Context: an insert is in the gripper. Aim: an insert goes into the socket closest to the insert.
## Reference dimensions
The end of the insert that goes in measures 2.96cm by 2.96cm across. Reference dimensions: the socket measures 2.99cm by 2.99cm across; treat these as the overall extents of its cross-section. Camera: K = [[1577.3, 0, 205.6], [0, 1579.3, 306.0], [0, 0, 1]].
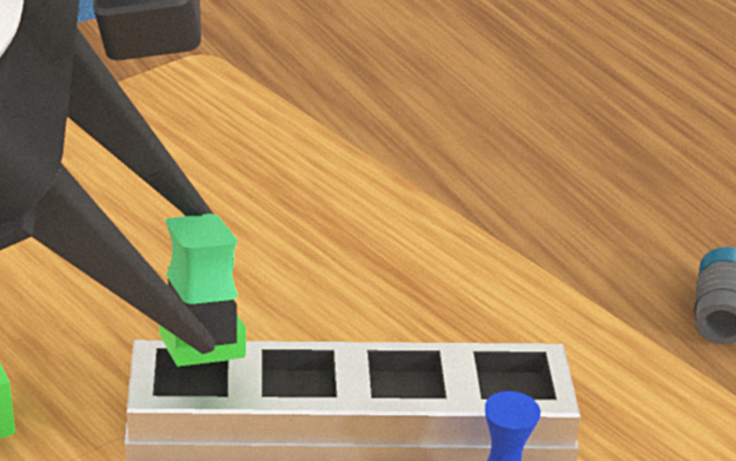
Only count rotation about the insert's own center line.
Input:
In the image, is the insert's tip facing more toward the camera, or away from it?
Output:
Away

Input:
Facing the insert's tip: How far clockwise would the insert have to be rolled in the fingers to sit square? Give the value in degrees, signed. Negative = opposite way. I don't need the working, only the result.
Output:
-17

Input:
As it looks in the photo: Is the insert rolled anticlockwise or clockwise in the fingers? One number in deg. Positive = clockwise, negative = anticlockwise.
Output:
-17
